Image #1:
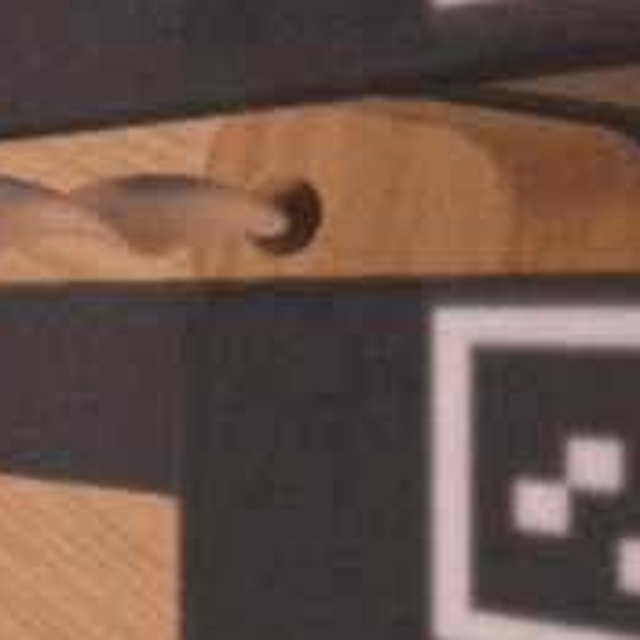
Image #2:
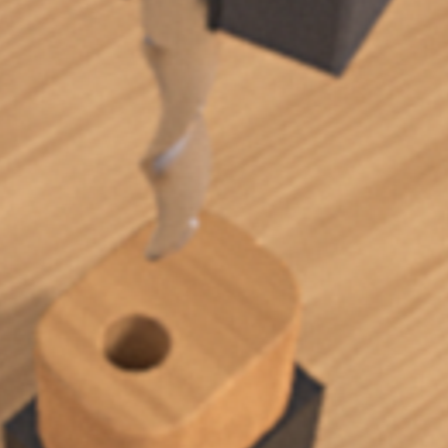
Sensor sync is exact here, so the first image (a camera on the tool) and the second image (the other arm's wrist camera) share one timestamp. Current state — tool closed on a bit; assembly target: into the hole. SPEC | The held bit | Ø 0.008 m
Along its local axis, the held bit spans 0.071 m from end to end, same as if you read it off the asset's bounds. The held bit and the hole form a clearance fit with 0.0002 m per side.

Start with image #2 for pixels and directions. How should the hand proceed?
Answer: Swing the bit's rear end 3° away from the camera, pivoting on its leading end. Move the bit 4 mm left and 6 mm towards the camera. Then slide it straight in.
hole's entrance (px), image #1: (281, 213)
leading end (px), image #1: (251, 214)
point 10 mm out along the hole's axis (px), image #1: (207, 213)
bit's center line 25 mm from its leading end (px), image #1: (32, 218)
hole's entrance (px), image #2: (135, 341)
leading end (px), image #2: (171, 238)
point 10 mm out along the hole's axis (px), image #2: (136, 295)
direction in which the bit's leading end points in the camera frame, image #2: [0.04, 0.50, 0.86]
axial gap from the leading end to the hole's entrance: 13 mm
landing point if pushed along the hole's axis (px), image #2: (167, 300)
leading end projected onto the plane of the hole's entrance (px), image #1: (349, 215)
